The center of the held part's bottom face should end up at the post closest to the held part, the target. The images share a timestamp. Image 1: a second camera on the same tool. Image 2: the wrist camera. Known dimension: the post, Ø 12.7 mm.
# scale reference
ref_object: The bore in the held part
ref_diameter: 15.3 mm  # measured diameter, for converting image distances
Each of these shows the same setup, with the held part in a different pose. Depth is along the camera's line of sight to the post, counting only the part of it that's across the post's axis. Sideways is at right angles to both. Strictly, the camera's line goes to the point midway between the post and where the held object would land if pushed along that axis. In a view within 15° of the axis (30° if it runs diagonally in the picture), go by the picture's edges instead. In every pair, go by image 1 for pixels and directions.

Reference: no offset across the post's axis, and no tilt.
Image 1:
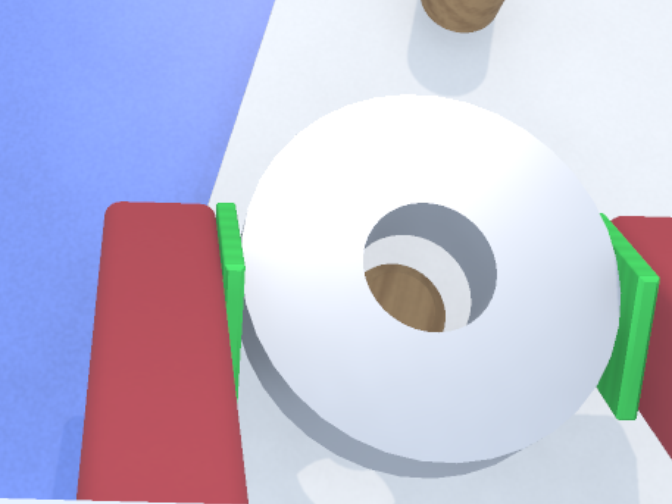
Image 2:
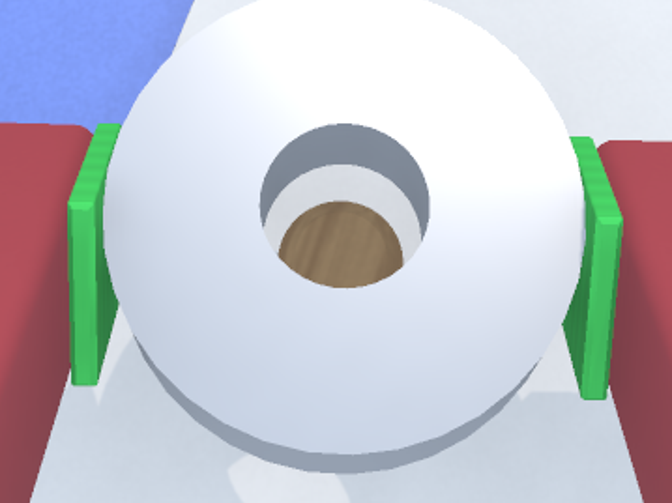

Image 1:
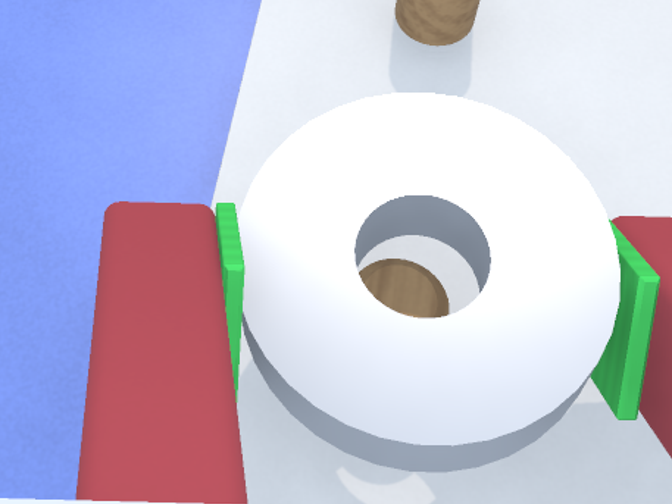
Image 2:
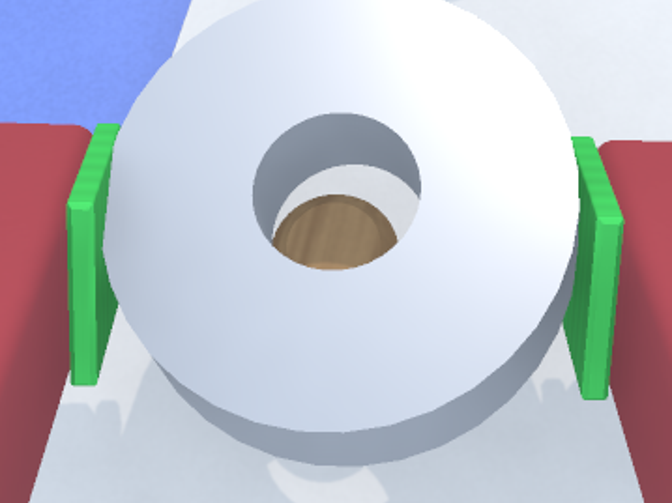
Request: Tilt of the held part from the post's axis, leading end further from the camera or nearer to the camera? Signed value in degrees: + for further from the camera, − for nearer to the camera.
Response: 3.4
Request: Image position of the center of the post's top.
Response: (399, 299)
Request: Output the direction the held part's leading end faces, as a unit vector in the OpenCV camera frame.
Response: [0.12, 0.53, 0.84]
